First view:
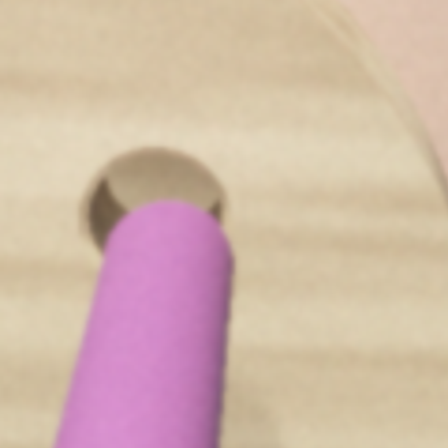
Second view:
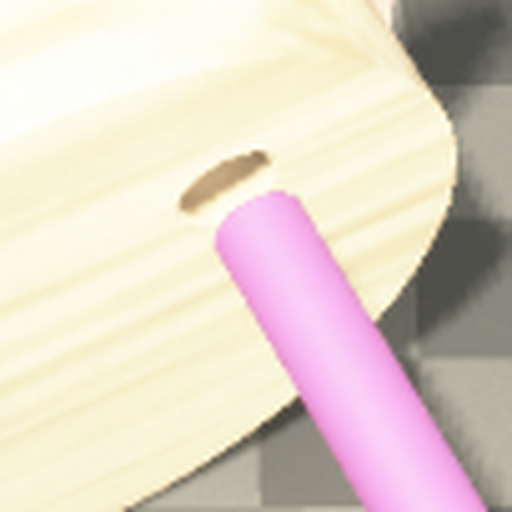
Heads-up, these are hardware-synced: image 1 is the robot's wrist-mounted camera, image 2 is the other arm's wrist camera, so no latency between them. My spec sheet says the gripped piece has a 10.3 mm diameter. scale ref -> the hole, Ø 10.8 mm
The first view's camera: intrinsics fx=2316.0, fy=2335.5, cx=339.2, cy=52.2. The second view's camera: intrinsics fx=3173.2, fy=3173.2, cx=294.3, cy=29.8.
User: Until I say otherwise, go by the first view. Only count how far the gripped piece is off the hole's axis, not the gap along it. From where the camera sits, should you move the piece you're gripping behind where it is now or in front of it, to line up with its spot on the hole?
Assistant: In front
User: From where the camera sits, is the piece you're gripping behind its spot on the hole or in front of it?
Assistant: Behind
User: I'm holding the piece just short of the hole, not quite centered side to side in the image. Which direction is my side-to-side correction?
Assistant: Leftward.
